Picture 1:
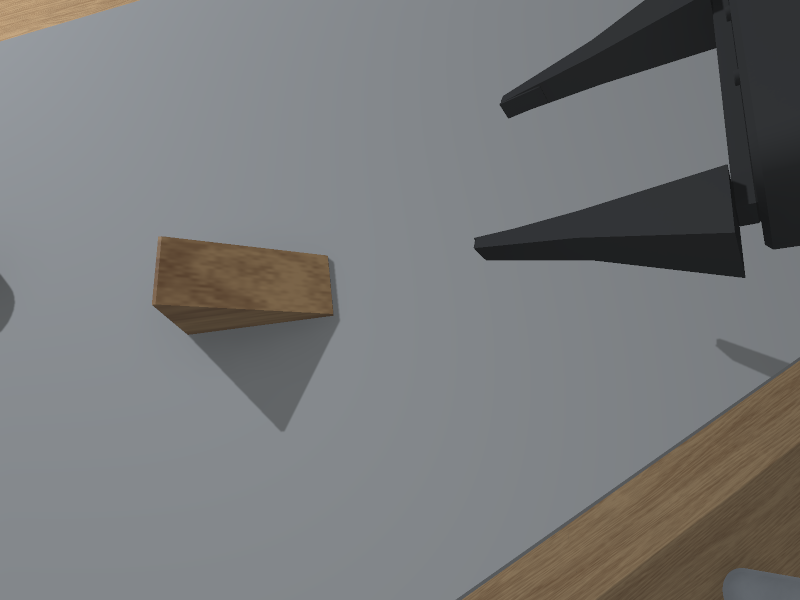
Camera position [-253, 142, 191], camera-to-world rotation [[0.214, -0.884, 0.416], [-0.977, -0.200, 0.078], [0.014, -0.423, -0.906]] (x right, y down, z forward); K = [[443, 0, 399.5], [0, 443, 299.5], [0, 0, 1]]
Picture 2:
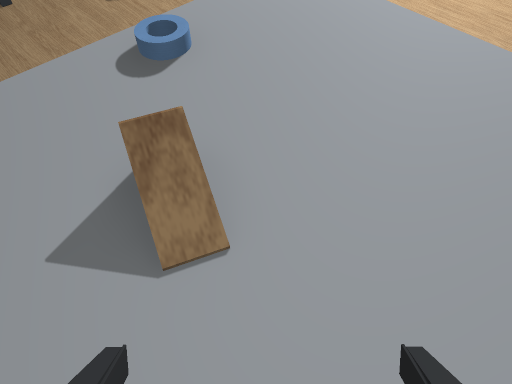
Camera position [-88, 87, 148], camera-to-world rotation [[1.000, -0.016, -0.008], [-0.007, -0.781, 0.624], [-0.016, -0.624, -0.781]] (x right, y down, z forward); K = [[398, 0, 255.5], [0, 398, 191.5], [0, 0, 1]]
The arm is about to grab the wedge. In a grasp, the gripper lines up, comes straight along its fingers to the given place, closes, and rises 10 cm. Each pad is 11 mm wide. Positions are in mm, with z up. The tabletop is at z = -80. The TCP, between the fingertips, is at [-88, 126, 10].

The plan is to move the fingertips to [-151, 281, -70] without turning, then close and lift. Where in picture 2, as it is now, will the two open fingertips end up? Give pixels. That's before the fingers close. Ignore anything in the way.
[111, 172] and [234, 171]

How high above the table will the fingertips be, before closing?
10 mm

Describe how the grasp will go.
It's held firmly, and lifts cleanly.
